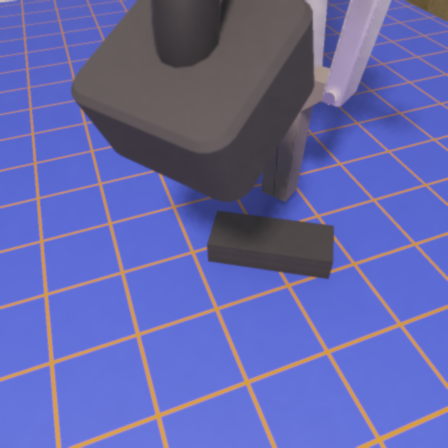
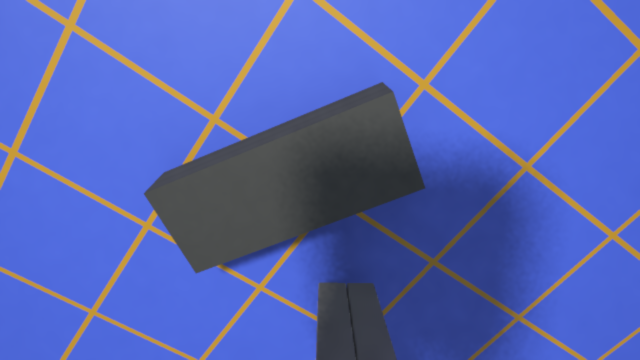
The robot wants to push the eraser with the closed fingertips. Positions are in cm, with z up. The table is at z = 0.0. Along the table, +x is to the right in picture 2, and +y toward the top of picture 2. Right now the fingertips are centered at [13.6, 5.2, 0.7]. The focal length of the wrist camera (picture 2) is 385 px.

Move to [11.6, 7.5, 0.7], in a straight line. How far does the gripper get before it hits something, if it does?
About 1.8 cm

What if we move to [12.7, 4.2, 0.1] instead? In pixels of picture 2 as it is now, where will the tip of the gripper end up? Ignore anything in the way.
[307, 317]
